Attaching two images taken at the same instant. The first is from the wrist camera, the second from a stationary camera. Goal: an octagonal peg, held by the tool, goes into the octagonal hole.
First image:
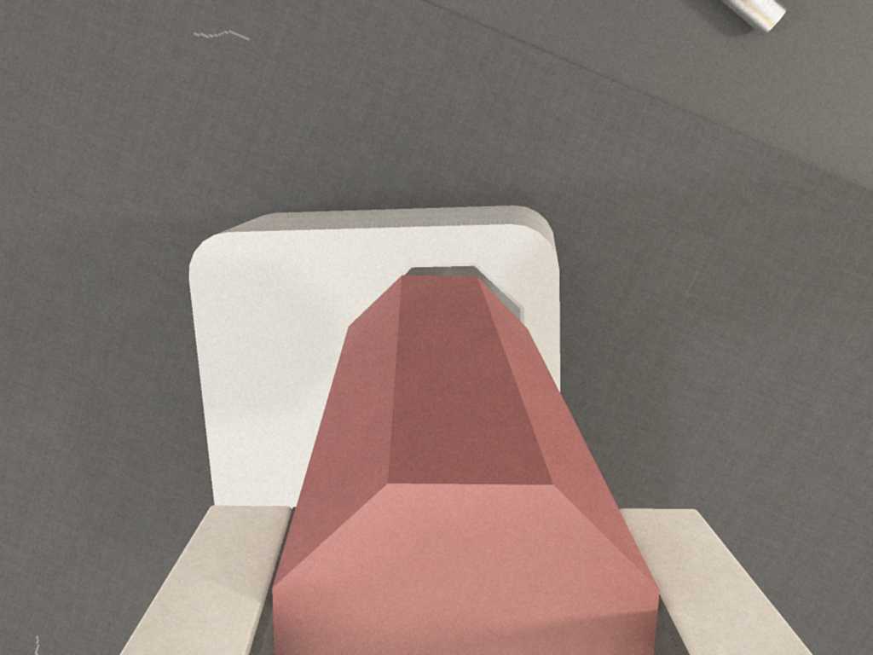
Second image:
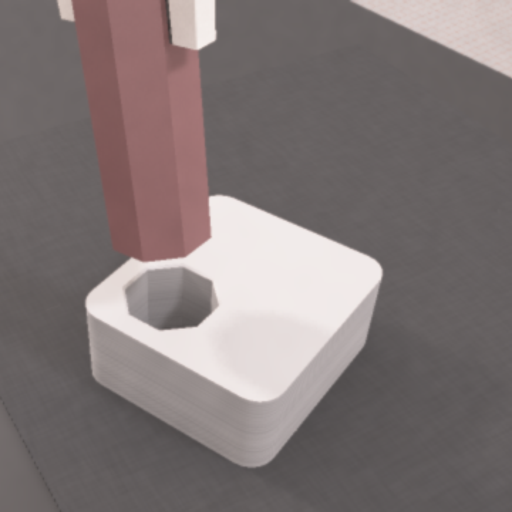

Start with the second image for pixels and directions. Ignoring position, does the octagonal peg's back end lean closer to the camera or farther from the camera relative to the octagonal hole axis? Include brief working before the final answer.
Tip at (160,232)
50 mm back along its center line: (146,108)
If it were straight, that would be at (160,113)
The difference has a component of 6.8 px farther from the camera
At about 1.55 px/mm, that's 6.8 / 1.55 = 4.4 mm
Its back end leans asin(4.4 / 50) = 5° that way, so its tip points closer to the camera
Final answer: Farther
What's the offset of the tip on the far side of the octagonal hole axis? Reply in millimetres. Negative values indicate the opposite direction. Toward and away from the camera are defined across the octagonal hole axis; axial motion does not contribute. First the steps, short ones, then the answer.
The second image: tip at (160,232), octagonal hole at (171,295)
The first image: tip at (437,363), octagonal hole at (445,341)
Let g be the gap along the axis, d the offset away from the second image's camera, and s the offset to the right in the second image
s ≈ -4.3 mm
In the second image it looks 23.8 mm out along the axis: 0.74 g + 0.68 d + 0.01 s = 23.8
In the first image it looks 0.0 mm across the axis (right is positive): 0.85 d - 0.52 s = 0.0
Solving: g = 34.6 mm, d = -2.6 mm
Final answer: -2.6
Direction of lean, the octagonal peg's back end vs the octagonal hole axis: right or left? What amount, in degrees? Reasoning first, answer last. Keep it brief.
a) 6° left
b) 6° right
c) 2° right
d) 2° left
Tip at (160,232)
50 mm back along its center line: (146,108)
If it were straight, that would be at (160,113)
The difference has a component of 14.6 px left
At about 2.97 px/mm, that's 14.6 / 2.97 = 4.9 mm
Its back end leans asin(4.9 / 50) = 6° that way, so its tip points right
Final answer: a
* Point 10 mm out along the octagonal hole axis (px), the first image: (441,352)
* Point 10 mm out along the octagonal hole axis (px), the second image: (171,277)
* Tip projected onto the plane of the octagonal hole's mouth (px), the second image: (161,299)
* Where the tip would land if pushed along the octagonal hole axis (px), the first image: (452,322)
